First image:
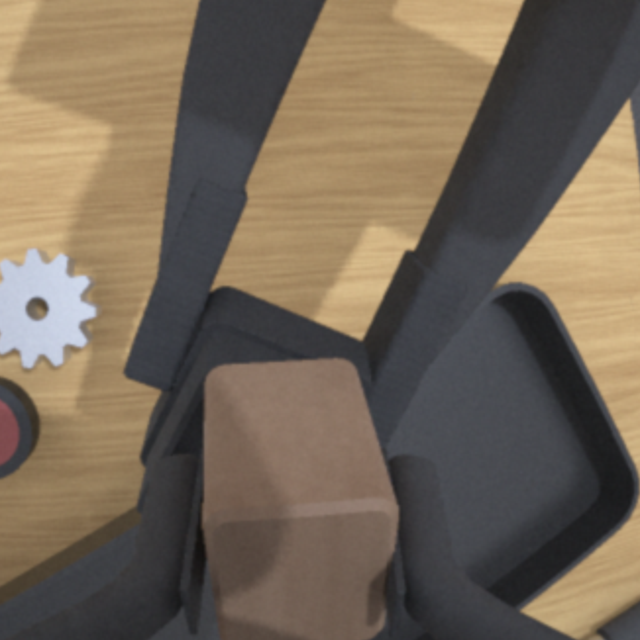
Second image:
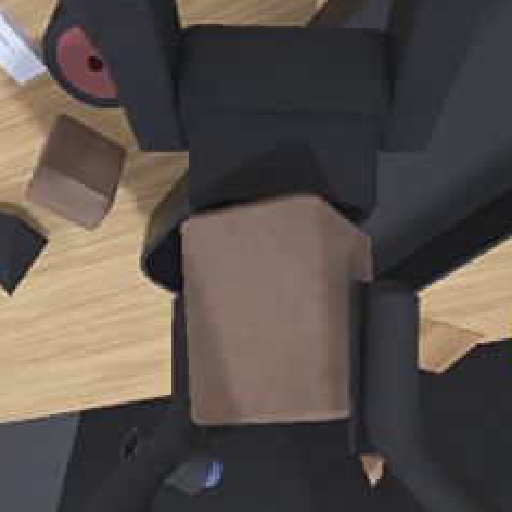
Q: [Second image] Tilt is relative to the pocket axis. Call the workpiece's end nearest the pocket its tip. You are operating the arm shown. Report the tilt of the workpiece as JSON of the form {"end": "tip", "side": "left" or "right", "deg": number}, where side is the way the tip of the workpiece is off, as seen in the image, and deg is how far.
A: {"end": "tip", "side": "left", "deg": 4}
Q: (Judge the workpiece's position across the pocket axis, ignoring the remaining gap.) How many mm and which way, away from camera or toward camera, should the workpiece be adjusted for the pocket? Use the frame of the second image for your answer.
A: 14.0 mm away from the camera.
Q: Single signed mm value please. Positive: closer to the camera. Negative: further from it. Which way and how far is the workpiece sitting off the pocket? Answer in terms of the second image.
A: 14.0
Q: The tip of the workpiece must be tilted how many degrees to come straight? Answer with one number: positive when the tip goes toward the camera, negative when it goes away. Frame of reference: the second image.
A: +4°
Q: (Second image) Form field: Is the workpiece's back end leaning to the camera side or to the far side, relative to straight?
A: The back end leans 4° to the camera side.
